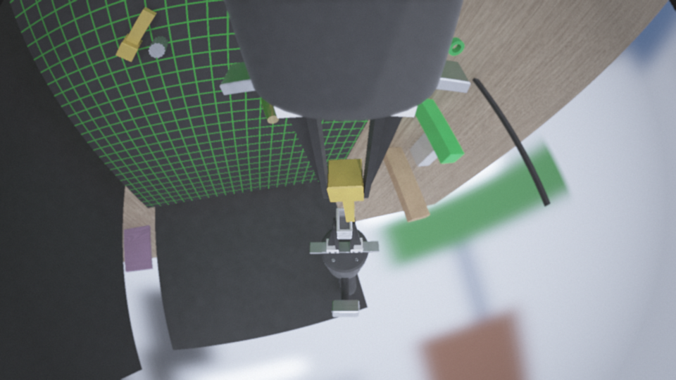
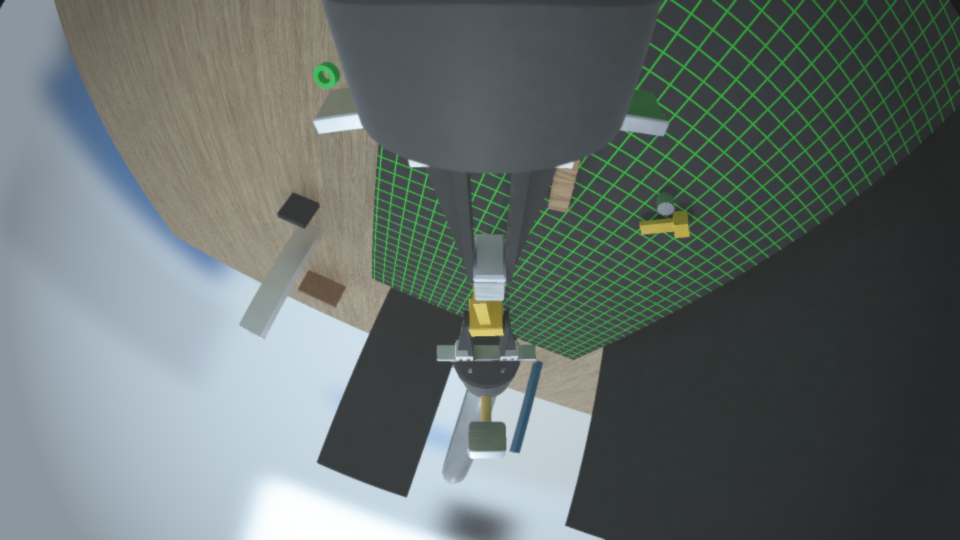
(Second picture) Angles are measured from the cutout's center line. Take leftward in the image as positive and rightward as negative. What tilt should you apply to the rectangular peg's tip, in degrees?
-4°
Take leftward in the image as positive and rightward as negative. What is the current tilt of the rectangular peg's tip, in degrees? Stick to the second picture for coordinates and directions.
4°
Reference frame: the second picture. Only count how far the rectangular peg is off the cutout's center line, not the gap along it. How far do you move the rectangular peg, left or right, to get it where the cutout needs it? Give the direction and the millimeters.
6.1 mm right
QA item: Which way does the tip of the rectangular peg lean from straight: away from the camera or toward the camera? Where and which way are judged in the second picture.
The tip leans 3° toward the camera.
